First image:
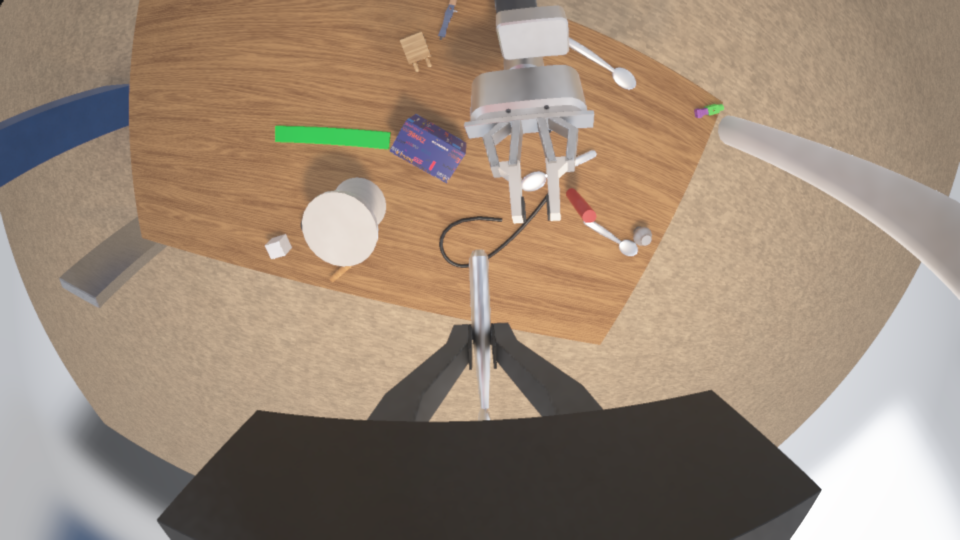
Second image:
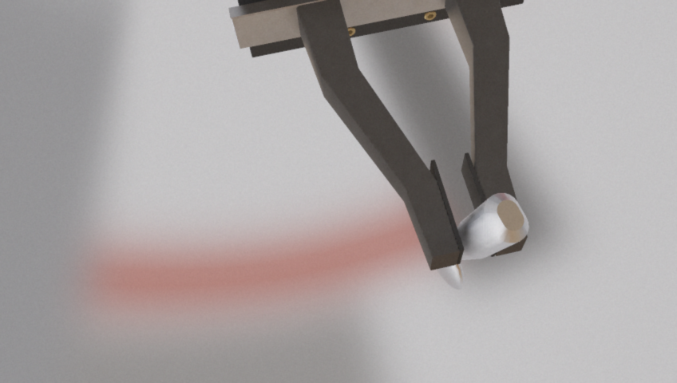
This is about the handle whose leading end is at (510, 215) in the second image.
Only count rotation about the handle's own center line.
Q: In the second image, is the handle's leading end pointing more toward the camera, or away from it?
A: toward
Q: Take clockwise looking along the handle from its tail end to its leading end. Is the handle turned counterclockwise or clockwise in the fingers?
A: clockwise
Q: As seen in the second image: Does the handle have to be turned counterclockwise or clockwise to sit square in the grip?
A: clockwise
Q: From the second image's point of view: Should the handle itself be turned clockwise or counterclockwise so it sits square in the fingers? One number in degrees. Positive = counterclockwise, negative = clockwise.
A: -15
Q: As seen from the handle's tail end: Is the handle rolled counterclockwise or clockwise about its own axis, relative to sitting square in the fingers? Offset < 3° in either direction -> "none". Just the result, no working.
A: clockwise
